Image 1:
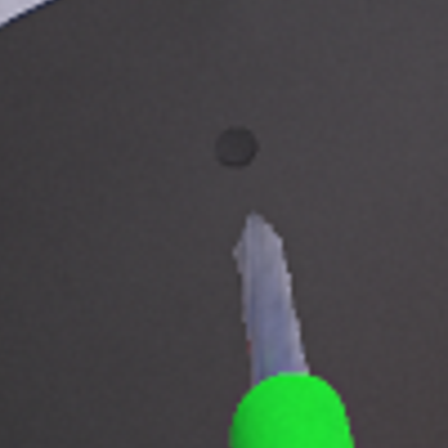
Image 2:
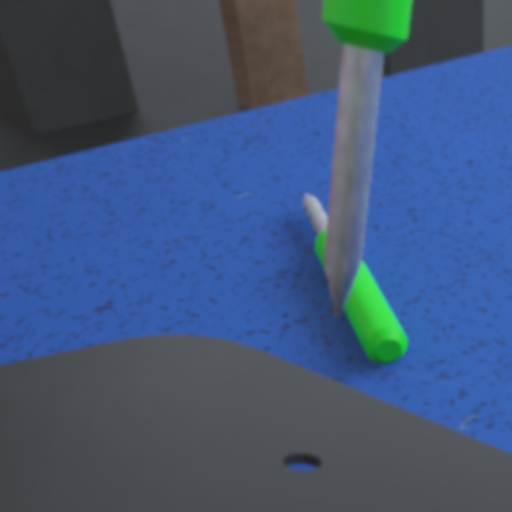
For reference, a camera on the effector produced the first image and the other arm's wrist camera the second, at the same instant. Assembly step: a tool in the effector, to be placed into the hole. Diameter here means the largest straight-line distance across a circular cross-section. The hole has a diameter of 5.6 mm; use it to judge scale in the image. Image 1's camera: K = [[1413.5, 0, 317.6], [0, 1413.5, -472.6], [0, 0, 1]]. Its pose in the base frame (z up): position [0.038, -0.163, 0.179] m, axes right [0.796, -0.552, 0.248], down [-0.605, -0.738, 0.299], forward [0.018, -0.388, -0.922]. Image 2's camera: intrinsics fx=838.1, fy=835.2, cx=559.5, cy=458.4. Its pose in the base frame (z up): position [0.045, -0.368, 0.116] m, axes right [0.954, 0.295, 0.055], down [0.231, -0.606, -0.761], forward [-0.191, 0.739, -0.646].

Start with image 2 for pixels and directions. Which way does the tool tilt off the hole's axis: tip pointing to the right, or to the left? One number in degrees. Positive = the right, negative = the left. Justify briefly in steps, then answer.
Tip at x=337, y=315
30 mm back along its center line: x=359, y=88
If it were straight, that would be at x=356, y=87
The difference has a component of 3.4 px to the right
At about 8.3 px/mm, that's 3.4 / 8.3 = 0.4 mm
Its rear end leans asin(0.4 / 30) = 1° that way, so its tip points to the left
Answer: -1
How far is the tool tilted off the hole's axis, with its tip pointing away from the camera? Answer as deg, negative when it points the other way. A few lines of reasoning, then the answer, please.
If it were straight, the tool would be seen about 72° from end-on
It's seen about 72° from end-on
Its rear end leans 72 - 72 = 0°
Answer: 0
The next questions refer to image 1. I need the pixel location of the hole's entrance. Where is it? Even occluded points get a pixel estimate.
x=235, y=147
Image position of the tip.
x=253, y=214
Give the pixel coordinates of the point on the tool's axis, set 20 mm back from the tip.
x=270, y=318
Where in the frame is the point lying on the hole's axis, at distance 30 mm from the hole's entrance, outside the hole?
x=256, y=280
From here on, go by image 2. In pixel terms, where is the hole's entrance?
x=302, y=461
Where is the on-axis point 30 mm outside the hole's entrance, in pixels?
x=316, y=266
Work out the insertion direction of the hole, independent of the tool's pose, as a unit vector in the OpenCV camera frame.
[-0.19, 0.88, 0.43]
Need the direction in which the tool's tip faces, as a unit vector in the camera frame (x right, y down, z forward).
[-0.20, 0.89, 0.41]
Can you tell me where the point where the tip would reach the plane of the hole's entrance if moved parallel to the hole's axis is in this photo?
x=325, y=459
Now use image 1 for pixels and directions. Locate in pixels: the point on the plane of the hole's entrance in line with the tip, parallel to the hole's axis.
x=237, y=120
